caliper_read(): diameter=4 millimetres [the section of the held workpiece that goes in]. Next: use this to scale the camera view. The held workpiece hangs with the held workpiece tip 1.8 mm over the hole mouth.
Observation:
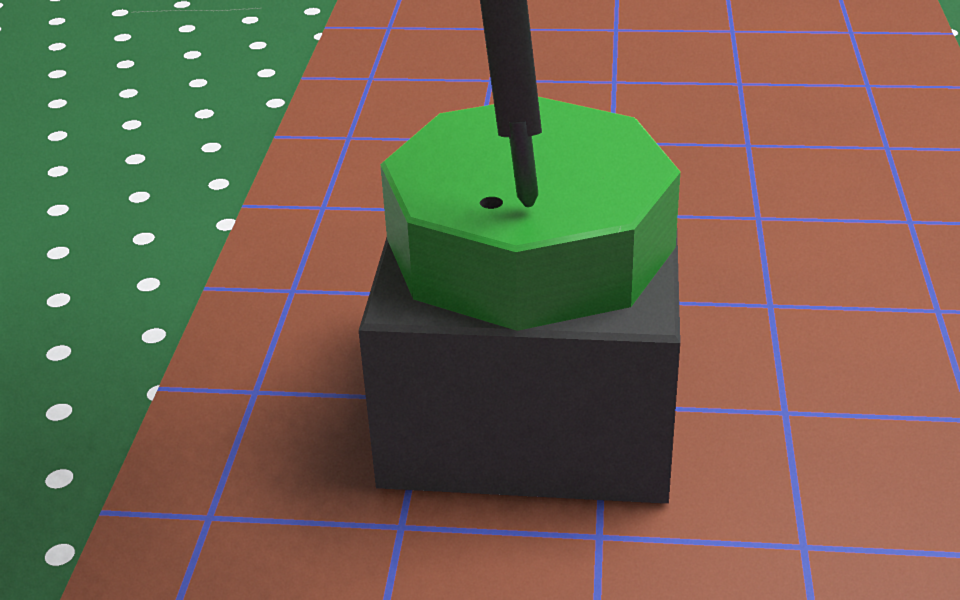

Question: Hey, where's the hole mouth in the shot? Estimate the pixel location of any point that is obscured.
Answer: (491, 202)

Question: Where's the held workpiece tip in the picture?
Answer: (528, 204)

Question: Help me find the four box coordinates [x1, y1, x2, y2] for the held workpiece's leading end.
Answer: [523, 201, 534, 207]

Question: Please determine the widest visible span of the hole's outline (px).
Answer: 24 px

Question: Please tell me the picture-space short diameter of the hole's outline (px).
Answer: 12 px

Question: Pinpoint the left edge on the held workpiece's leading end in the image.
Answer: (523, 205)

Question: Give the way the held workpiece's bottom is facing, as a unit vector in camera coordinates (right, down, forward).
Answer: [0.13, 0.81, 0.57]

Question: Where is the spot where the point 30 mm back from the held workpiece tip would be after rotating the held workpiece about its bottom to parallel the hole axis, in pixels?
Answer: (526, 51)

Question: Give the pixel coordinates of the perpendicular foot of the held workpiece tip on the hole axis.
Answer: (491, 194)

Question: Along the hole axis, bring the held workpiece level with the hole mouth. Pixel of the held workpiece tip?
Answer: (529, 212)

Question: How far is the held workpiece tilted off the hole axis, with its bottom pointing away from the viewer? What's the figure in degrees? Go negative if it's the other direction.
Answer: 0

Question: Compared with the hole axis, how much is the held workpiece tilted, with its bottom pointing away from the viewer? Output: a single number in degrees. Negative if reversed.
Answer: 0

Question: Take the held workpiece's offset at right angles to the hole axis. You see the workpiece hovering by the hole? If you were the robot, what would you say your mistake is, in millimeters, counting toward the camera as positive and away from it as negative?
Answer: +4 mm

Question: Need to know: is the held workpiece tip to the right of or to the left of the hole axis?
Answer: right
